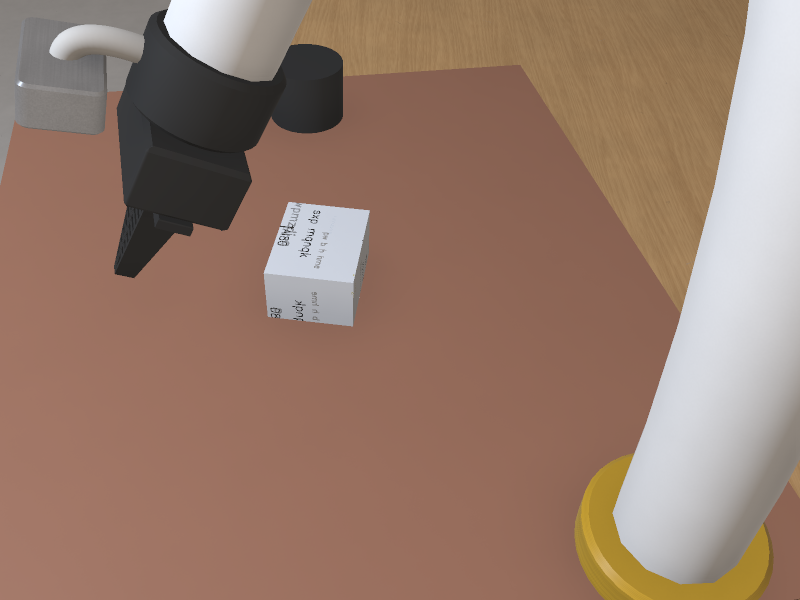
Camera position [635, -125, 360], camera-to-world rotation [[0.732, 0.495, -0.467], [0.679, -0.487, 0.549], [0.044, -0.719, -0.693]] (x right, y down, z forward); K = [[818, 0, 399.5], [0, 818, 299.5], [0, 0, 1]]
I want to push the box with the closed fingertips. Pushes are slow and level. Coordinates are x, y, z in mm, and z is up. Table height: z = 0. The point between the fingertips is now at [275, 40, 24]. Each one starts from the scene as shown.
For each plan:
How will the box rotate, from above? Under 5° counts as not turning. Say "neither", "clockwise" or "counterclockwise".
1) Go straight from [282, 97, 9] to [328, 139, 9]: clockwise
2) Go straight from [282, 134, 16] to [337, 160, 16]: clockwise
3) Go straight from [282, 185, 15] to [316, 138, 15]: counterclockwise
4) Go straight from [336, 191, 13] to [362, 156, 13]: clockwise
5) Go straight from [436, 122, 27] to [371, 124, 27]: clockwise
